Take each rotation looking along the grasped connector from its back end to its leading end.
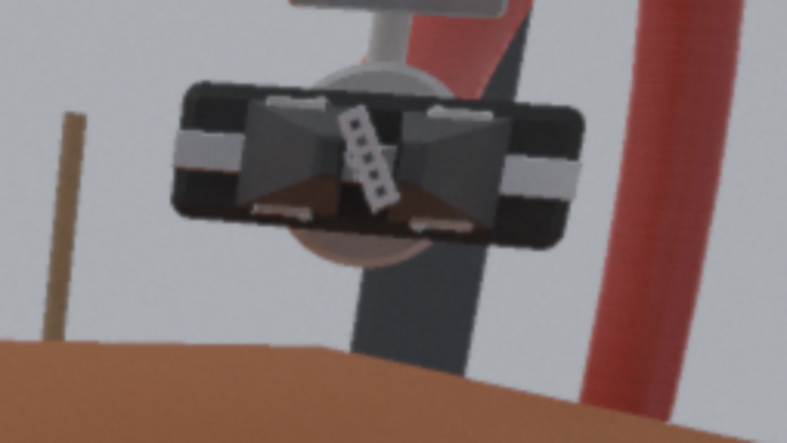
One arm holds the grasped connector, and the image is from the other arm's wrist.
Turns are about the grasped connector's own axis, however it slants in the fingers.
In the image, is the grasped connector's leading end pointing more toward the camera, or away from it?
Toward
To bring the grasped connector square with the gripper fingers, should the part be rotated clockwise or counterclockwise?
Counterclockwise
